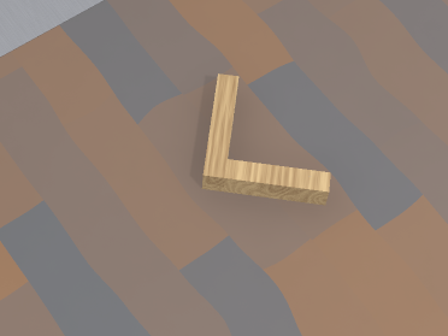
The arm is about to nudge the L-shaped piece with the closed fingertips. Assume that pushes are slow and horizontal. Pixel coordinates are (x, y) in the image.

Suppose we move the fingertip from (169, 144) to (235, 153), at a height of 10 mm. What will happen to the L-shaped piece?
It slides along with almost no turn.

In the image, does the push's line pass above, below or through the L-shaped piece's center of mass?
Through it

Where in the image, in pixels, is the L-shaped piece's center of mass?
(246, 154)
